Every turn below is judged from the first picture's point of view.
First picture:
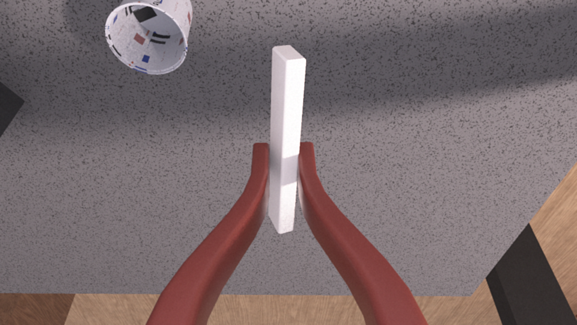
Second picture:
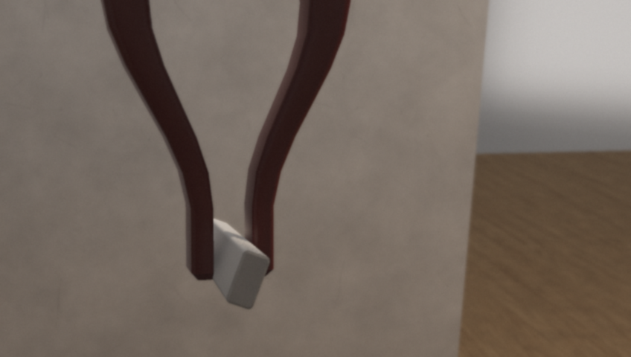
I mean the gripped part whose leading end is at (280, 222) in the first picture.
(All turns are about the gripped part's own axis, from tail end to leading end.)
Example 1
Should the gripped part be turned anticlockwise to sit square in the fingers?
No
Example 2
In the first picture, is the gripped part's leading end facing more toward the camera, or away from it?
Away
